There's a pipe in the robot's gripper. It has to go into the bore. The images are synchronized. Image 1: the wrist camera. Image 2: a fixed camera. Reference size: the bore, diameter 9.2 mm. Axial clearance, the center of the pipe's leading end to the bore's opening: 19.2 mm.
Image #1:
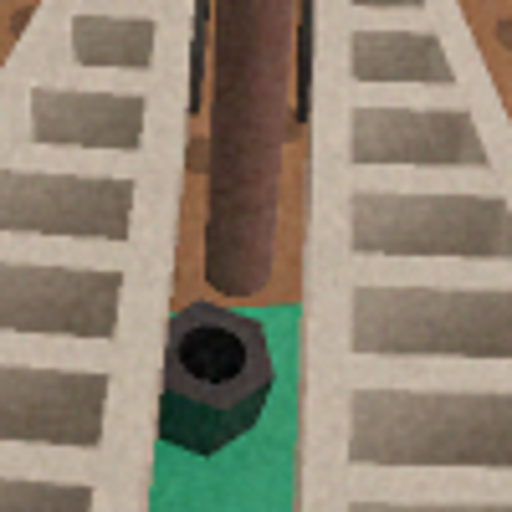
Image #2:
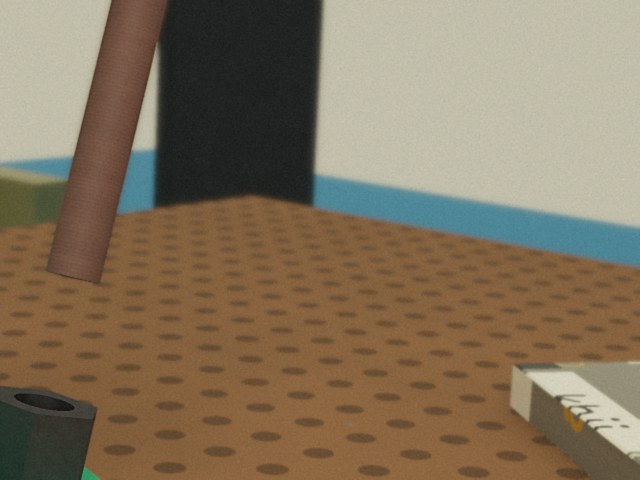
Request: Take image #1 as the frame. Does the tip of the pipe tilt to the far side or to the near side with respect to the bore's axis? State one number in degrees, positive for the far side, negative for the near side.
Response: -0.6
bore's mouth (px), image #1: (212, 353)
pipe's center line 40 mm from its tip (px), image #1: (252, 39)
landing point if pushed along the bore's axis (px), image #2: (44, 401)
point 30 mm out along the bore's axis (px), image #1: (255, 219)
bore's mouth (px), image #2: (44, 402)
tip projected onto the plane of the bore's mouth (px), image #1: (211, 353)
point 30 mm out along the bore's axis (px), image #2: (88, 207)
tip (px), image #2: (72, 277)
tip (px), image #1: (237, 271)
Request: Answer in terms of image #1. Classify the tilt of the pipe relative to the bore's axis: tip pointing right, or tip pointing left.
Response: right
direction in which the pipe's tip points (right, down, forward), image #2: [-0.22, 0.97, -0.08]
